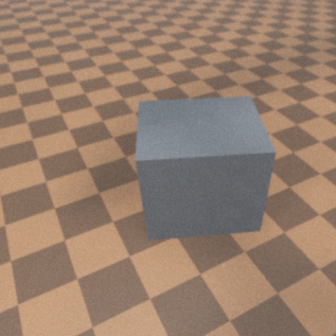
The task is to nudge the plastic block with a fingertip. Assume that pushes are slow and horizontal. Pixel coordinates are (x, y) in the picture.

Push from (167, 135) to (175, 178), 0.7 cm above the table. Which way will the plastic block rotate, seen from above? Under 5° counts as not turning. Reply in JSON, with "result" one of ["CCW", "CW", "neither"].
{"result": "CCW"}
